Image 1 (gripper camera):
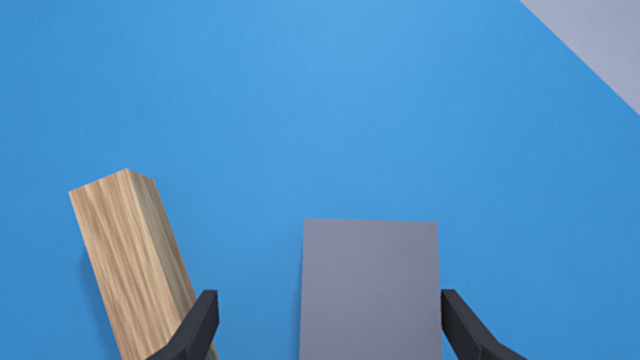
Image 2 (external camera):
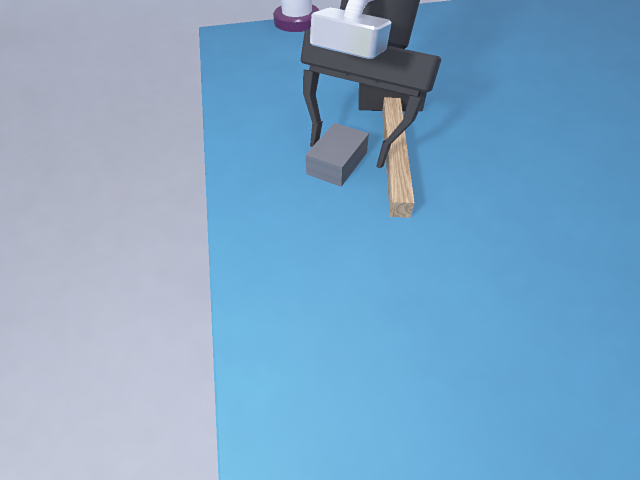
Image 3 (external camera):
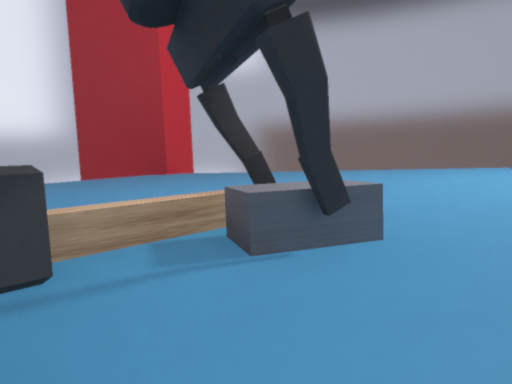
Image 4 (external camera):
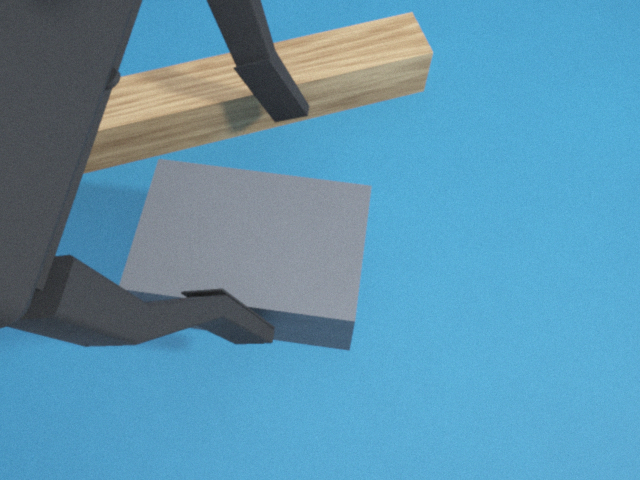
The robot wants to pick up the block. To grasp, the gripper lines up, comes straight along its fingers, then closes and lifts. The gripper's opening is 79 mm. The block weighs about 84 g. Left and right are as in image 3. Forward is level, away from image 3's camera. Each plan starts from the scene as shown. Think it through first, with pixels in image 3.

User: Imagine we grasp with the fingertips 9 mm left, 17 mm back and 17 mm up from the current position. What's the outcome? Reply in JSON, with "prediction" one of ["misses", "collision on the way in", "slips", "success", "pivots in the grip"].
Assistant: Open fingertips: [256, 171] and [320, 174]
Their height above the table: 36 mm
Way in: clear.
Between the pads: nothing. They close 5 mm short of it.
Answer: {"prediction": "misses"}

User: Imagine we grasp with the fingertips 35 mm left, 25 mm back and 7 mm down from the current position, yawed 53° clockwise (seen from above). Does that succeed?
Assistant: Open fingertips: [176, 238] and [273, 211]
Their height above the table: 12 mm
Way in: a finger hits the block at [277, 195].
Answer: No

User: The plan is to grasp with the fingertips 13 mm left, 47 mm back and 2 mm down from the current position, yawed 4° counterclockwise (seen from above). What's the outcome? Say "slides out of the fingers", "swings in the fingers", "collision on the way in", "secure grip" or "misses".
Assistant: Open fingertips: [245, 207] and [332, 231]
Their height above the table: 18 mm
Way in: a finger hits the block at [229, 188].
Answer: collision on the way in

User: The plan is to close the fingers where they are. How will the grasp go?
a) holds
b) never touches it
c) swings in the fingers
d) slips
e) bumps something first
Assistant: Open fingertips: [271, 194] and [334, 207]
Their height above the table: 19 mm
Way in: clear.
The fingers overlap it by 14 mm from their tips.
Width at the pads: 46 mm
Once gripped, the pads press on it head-on.
Weight: about 84 g
Center of mass: [299, 211]
The pads can hold that.
Answer: a

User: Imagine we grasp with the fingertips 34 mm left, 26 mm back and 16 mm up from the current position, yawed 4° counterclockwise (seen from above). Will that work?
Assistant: Open fingertips: [211, 173] and [268, 178]
Their height above the table: 36 mm
Way in: clear.
Between the pads: nothing. They close 6 mm short of it.
Answer: No.

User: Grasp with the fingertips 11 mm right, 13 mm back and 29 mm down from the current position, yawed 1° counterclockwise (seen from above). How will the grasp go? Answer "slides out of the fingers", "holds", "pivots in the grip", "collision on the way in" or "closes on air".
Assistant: Open fingertips: [290, 239] and [368, 274]
Their height above the table: -9 mm
Way in: a finger hits the table at [272, 226].
Answer: collision on the way in
